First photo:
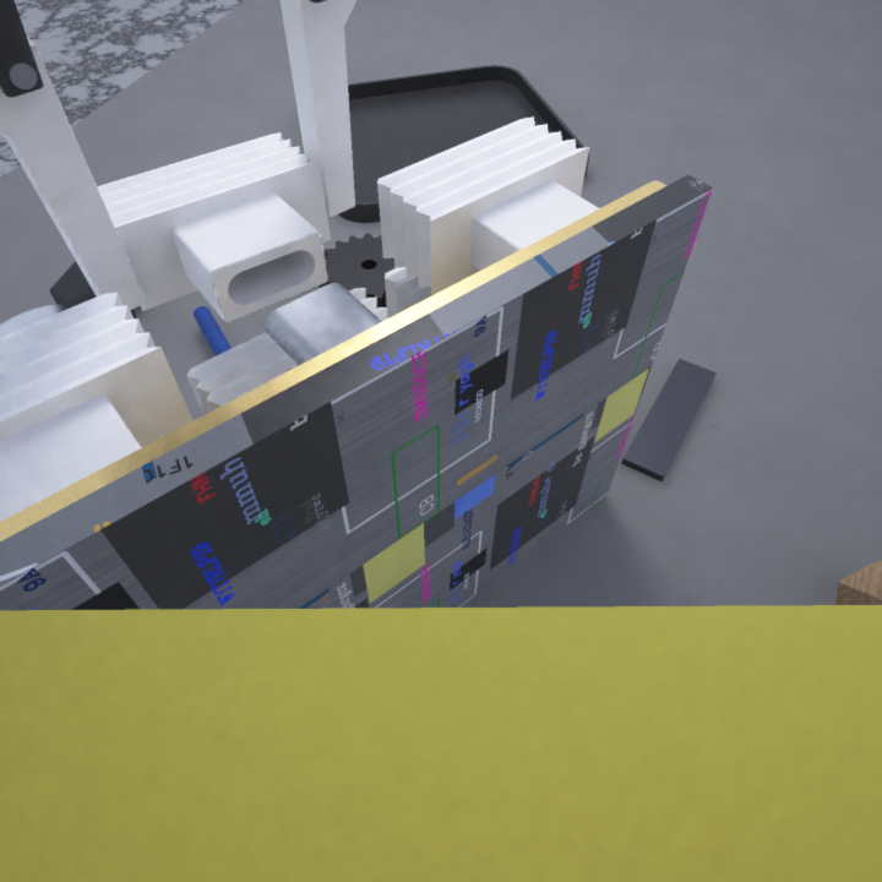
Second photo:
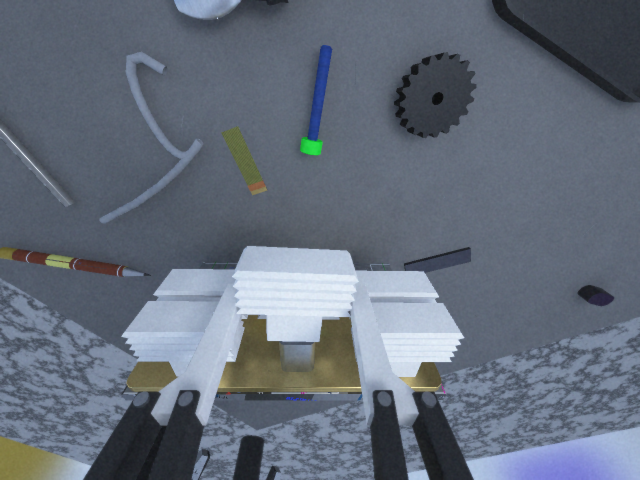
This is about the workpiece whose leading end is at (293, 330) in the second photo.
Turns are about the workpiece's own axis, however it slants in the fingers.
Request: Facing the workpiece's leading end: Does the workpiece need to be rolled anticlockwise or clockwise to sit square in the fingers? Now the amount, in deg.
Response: anticlockwise, 2.1°
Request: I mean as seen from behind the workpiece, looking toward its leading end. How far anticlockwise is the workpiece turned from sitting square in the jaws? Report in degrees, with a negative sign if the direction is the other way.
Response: 2.1
